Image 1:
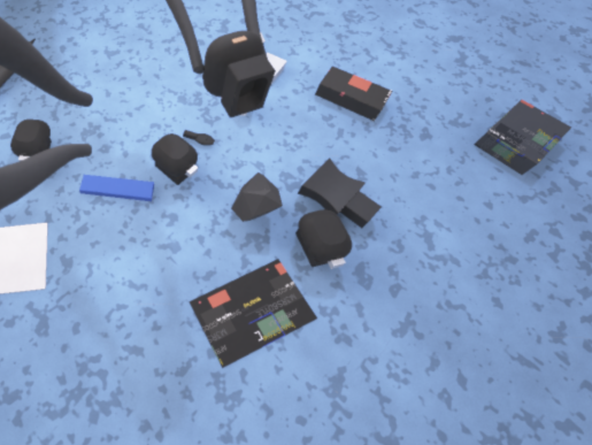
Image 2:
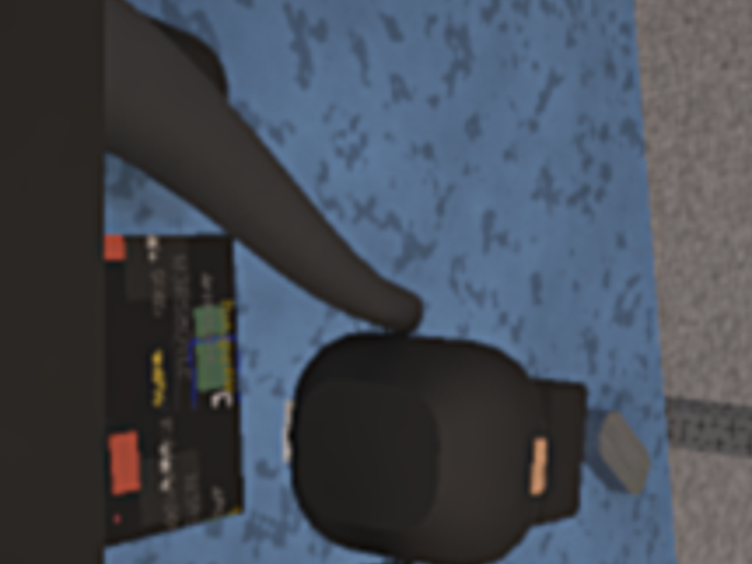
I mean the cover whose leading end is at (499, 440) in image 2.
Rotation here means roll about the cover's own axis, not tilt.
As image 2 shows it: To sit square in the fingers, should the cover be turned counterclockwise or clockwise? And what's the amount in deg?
Counterclockwise, 6°
